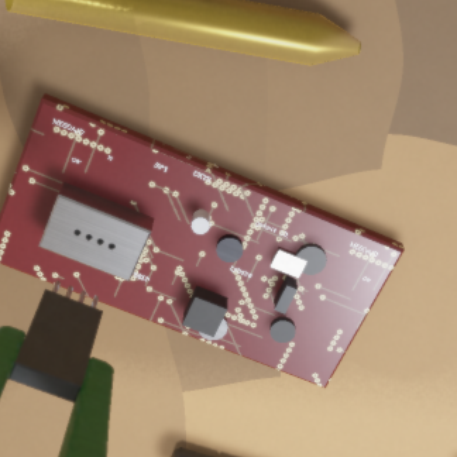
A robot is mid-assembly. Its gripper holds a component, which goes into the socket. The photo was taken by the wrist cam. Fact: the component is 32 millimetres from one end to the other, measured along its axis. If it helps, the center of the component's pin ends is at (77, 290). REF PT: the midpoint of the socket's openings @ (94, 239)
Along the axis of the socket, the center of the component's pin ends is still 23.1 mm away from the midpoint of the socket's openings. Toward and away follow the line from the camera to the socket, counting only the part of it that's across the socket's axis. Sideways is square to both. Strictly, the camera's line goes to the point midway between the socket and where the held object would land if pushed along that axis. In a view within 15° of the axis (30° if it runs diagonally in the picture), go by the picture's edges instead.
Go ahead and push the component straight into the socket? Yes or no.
Yes. It's lined up and straight, so guide it straight in.
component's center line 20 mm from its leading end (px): (58, 344)
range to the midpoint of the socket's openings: 20.8 cm
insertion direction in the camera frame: [0.00, -0.45, 0.89]
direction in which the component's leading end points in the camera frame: [0.01, -0.45, 0.89]
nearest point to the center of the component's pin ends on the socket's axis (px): (77, 290)
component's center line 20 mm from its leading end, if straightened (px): (58, 344)
